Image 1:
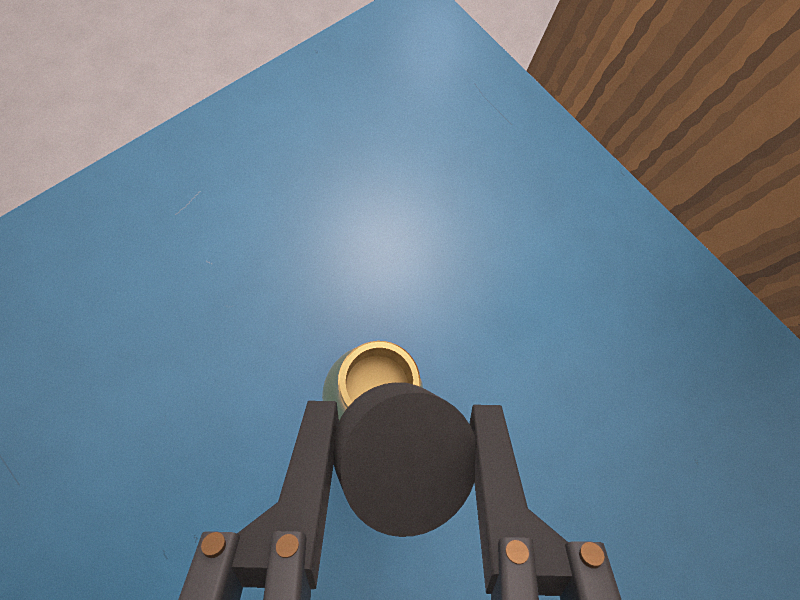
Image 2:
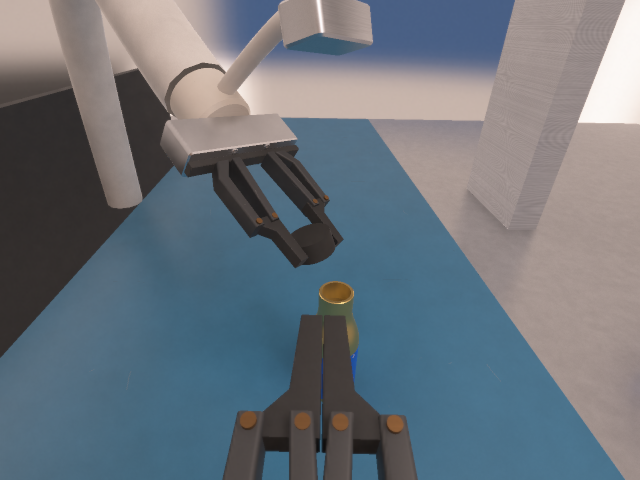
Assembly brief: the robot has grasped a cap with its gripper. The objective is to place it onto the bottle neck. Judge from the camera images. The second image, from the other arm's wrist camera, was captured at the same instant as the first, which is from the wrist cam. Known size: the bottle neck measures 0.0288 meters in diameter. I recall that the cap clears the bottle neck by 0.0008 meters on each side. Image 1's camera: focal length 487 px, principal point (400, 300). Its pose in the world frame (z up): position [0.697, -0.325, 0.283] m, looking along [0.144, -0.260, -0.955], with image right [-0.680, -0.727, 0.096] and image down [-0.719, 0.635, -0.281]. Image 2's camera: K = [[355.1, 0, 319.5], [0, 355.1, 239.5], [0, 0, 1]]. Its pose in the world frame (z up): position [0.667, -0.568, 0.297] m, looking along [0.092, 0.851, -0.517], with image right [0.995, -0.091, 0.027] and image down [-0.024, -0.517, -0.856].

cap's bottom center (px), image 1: (395, 445)
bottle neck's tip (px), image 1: (379, 380)
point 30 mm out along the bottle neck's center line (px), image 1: (385, 368)
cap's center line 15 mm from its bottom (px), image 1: (410, 462)
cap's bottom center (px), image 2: (314, 252)
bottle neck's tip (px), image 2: (336, 291)
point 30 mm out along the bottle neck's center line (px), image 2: (338, 261)
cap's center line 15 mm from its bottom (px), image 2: (308, 236)
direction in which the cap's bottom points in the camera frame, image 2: [0.29, 0.83, 0.47]
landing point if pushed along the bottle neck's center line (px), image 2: (313, 282)
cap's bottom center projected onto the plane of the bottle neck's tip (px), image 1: (387, 445)

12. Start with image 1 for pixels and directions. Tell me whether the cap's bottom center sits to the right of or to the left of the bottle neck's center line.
right

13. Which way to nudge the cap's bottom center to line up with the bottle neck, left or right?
left

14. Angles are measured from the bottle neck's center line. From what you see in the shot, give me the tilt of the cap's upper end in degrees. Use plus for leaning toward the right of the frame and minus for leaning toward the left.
10°

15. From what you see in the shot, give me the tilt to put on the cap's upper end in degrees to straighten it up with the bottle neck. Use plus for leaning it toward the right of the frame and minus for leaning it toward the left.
-10°

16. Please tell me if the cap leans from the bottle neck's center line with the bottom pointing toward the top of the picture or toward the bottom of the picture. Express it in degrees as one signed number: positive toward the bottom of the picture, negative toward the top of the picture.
-16

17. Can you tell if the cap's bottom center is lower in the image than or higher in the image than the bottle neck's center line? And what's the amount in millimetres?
lower, 21.3 mm

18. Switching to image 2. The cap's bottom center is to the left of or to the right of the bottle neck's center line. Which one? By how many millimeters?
left, 19.0 mm
